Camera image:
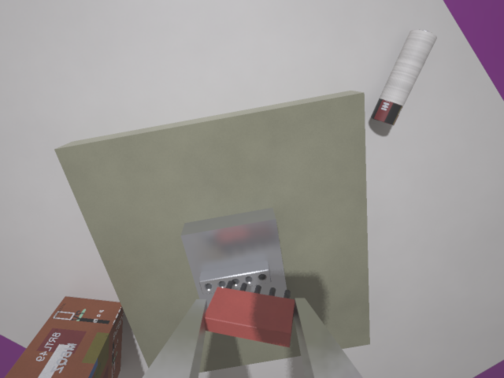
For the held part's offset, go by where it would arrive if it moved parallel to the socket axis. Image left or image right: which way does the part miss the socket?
Image right
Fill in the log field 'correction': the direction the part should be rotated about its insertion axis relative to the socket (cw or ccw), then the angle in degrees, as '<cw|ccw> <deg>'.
ccw 9.1
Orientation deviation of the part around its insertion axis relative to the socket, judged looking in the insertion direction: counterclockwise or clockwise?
clockwise
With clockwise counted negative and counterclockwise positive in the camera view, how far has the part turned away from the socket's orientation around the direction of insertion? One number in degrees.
-9.1°
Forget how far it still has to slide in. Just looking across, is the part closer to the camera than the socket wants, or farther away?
closer
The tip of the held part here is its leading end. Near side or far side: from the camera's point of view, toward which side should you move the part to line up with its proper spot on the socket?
Far side
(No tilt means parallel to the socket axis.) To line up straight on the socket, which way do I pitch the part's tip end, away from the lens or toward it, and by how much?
Away from the lens, 2.2°
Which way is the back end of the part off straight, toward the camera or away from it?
Away from the camera, by 2.2°.
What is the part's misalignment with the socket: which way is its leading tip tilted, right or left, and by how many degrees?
Right, 16.5 degrees
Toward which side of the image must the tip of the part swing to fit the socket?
Left
